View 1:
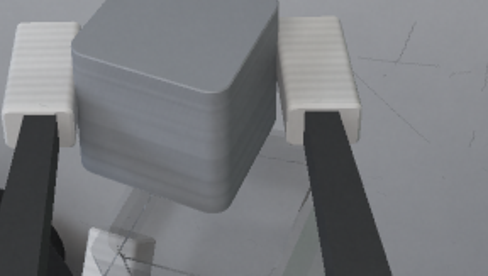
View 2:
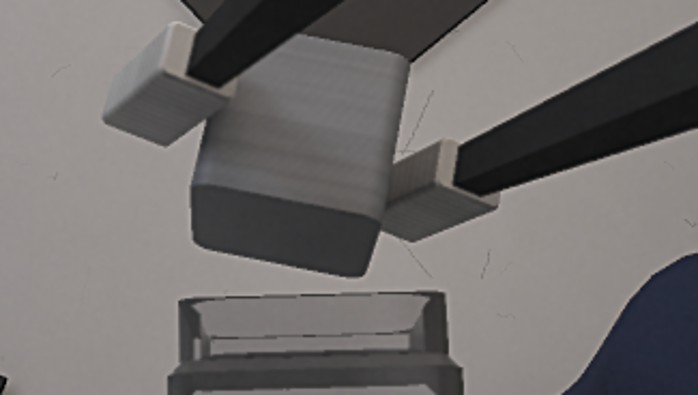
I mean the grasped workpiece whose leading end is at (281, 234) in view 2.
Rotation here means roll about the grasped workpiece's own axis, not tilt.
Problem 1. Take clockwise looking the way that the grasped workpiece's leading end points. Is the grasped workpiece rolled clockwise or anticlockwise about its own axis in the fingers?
clockwise
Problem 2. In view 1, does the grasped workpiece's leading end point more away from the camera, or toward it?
away
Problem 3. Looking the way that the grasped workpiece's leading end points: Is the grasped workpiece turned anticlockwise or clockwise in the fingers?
clockwise
